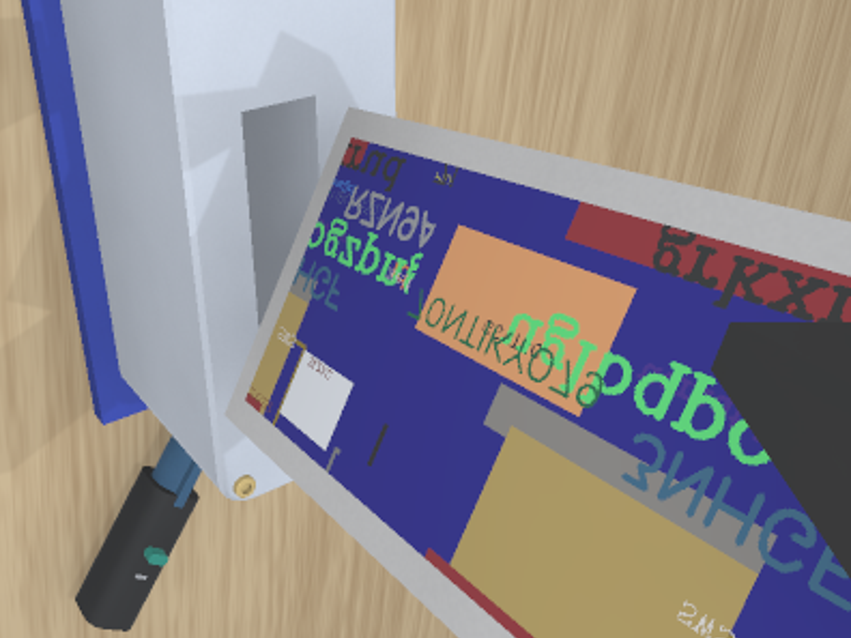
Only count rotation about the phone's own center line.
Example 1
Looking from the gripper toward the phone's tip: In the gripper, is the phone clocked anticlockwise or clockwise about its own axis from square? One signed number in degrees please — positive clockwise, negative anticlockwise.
31.9
